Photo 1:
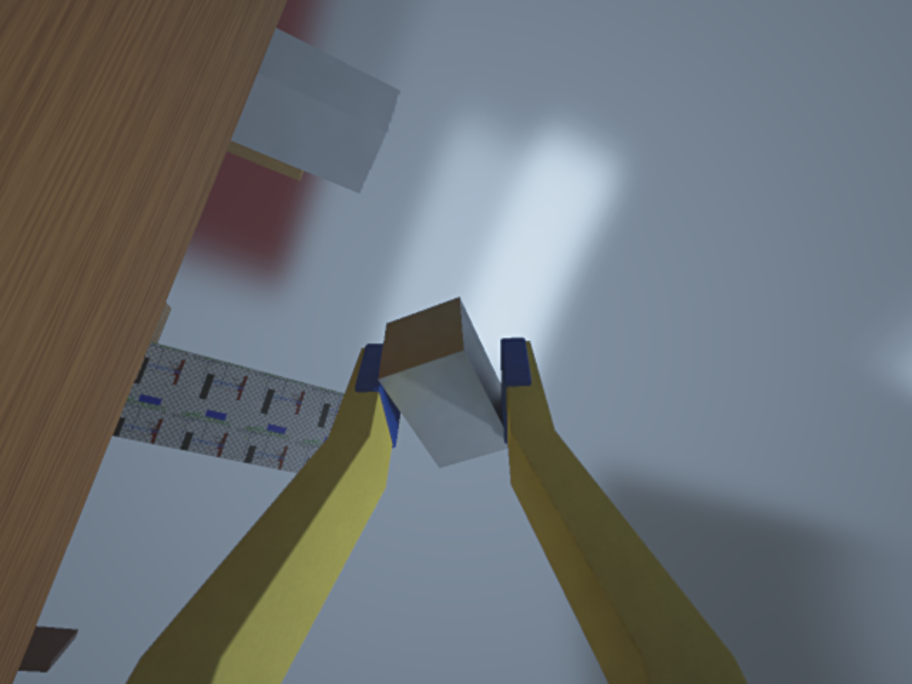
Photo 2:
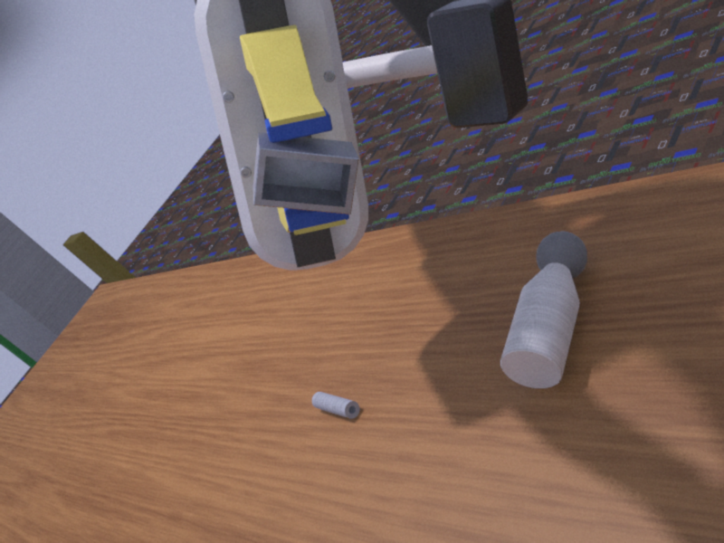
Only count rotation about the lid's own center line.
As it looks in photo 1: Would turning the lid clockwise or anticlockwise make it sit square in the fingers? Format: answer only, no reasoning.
Clockwise
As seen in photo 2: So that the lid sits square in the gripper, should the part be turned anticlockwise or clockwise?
Anticlockwise
